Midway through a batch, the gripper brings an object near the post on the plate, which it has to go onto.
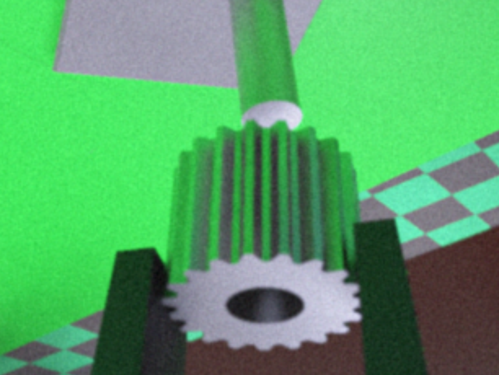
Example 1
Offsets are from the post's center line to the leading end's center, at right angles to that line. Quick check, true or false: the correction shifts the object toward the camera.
False

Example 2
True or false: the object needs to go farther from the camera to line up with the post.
True

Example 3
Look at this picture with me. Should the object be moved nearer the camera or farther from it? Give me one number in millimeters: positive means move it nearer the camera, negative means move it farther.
-3.1 mm

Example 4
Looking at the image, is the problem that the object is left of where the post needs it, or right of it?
It's left of it.

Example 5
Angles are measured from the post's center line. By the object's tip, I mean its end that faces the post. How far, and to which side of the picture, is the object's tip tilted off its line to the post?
6° to the right

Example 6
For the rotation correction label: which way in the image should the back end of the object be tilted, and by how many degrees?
Right, 6°

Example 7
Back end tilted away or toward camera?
toward
